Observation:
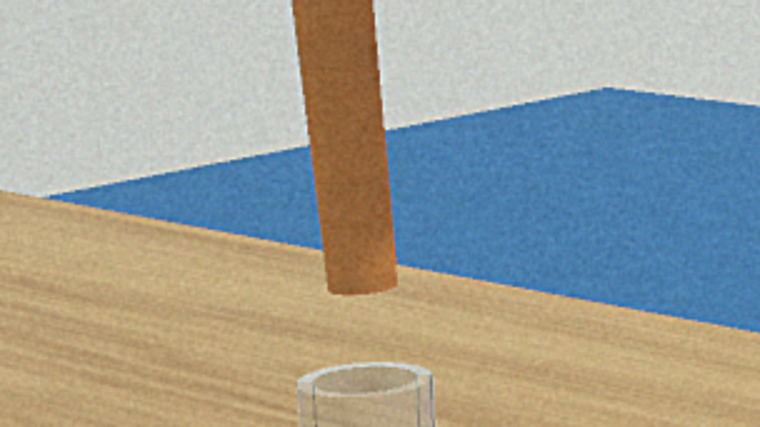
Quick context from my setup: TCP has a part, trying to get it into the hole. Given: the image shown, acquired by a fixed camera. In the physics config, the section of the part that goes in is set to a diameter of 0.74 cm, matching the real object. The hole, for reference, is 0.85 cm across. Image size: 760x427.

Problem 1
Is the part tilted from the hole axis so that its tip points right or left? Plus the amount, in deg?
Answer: Right, 2°
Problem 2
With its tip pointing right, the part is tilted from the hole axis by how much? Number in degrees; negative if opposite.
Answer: 2
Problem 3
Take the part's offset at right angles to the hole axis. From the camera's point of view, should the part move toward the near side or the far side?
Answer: Toward the near side.
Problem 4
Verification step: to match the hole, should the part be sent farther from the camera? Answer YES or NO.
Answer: NO
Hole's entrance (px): [364, 379]
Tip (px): [362, 287]
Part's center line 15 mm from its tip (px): [344, 113]
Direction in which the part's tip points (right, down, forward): [0.06, 0.97, 0.25]
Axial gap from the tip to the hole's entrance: 5 mm
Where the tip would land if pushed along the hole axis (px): [366, 346]
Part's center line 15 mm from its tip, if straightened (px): [351, 112]
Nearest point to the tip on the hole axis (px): [360, 317]
